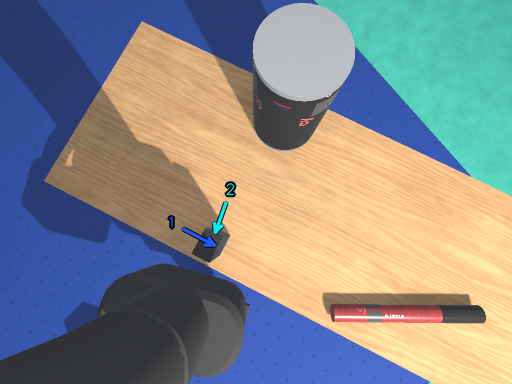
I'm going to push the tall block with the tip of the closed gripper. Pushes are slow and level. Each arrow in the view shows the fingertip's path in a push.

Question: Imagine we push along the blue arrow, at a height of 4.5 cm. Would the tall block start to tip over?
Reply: Yes.
